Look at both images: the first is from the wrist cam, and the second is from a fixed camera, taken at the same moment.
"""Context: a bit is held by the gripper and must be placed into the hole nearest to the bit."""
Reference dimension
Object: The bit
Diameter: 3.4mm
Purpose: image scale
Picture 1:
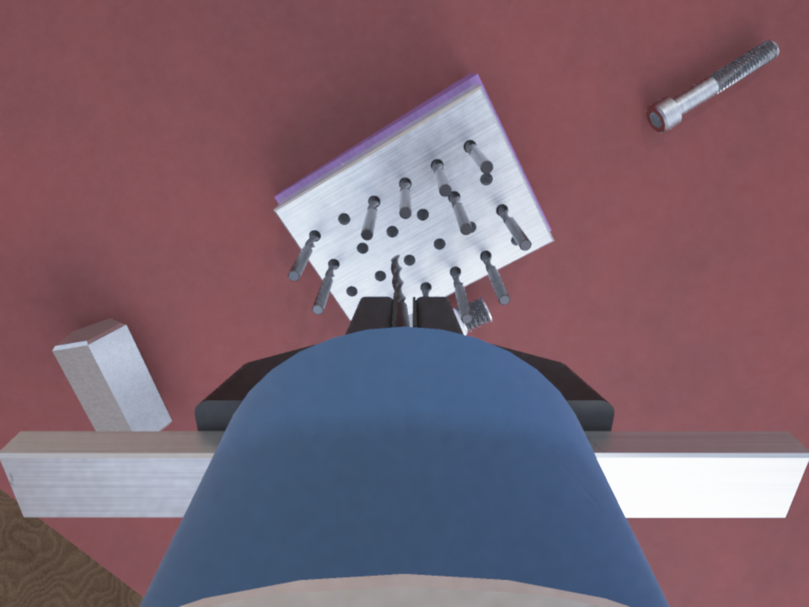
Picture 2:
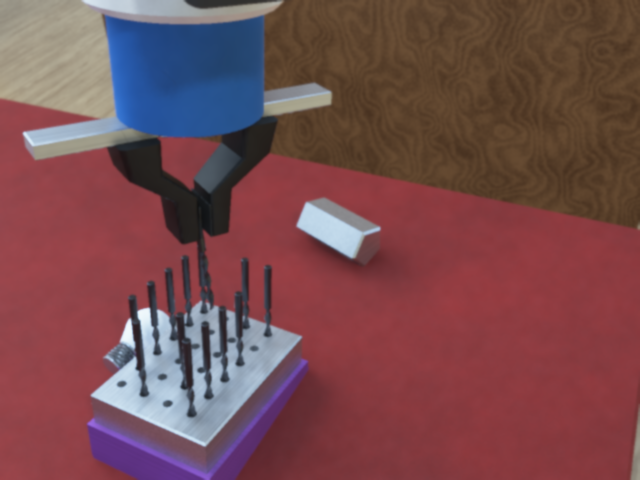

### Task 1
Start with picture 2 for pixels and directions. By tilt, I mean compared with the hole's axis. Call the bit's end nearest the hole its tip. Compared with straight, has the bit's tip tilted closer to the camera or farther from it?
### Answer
Closer to the camera.
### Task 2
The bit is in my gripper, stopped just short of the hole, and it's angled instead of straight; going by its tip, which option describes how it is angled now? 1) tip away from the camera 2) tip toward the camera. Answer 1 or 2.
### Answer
2
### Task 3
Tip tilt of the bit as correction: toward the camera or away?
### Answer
As correction, the tip should be tilted 4.2° away from the camera.
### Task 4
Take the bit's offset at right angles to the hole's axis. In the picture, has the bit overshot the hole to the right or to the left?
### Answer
It has overshot to the left.
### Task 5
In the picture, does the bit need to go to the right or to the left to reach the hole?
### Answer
It needs to go to the right.
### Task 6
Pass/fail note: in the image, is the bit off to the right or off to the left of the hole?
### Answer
Off to the left
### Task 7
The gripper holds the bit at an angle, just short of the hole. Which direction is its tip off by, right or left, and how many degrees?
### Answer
Right, 5.9 degrees
